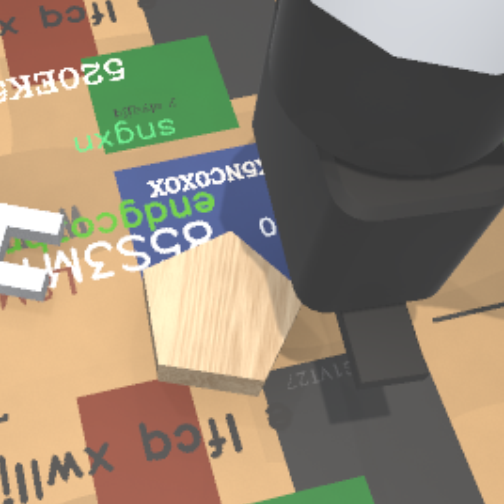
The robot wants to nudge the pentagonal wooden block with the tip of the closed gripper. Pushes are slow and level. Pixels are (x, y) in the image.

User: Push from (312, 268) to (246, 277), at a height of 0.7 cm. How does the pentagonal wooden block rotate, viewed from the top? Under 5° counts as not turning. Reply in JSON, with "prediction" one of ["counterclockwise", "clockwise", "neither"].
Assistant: {"prediction": "counterclockwise"}
